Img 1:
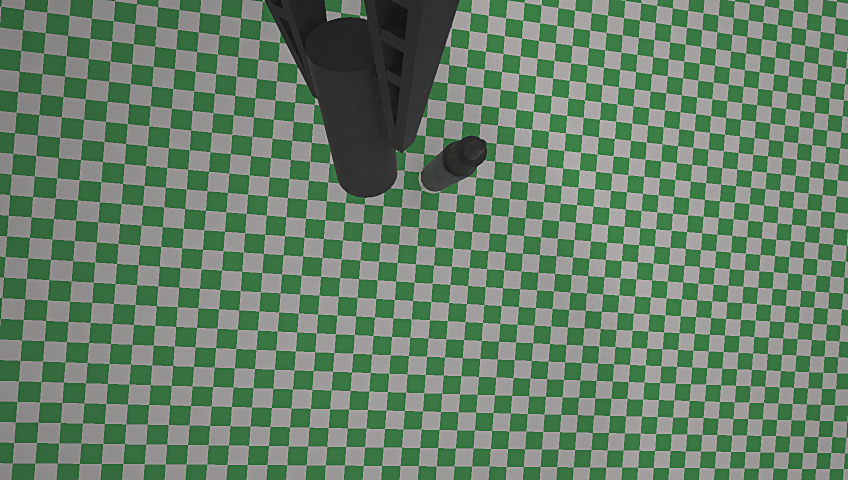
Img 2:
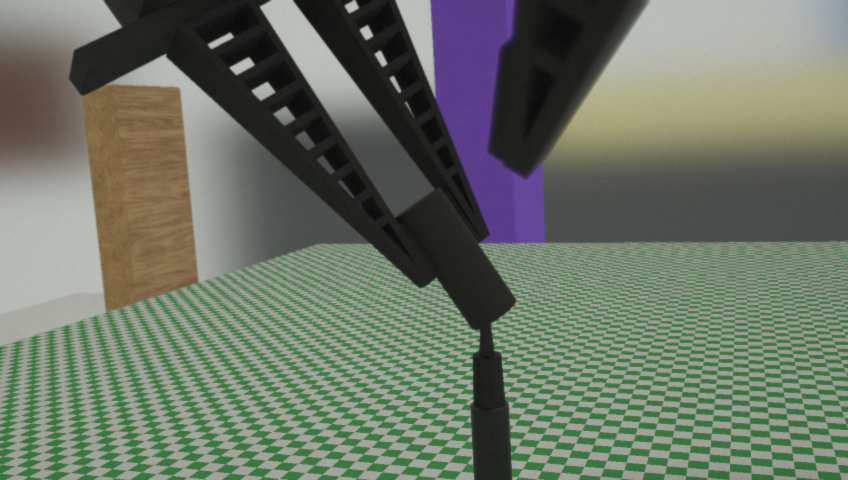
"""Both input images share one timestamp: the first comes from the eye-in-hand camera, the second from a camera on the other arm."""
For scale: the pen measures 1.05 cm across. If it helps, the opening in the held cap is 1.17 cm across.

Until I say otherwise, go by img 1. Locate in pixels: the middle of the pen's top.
[481, 144]
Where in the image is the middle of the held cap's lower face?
[367, 173]
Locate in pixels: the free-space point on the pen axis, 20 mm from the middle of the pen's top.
[503, 129]
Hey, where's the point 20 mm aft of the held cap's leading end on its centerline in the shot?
[358, 116]
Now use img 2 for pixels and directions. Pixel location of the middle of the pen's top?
[485, 321]
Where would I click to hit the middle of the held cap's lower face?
[494, 314]
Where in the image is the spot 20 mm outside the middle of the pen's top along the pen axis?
[482, 260]
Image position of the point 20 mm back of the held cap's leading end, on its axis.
[454, 256]
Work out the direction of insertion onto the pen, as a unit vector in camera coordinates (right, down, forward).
[0.06, 0.99, 0.13]
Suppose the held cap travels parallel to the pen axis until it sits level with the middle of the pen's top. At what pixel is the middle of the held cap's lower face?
[496, 348]
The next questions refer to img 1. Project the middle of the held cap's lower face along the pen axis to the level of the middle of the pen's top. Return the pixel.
[366, 178]
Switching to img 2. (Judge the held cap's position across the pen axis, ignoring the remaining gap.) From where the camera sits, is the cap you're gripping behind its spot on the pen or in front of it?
In front
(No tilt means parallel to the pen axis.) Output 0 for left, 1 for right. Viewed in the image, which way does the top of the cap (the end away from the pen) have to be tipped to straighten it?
1
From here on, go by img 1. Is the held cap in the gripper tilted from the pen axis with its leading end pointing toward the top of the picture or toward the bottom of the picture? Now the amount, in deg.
down, 30 degrees
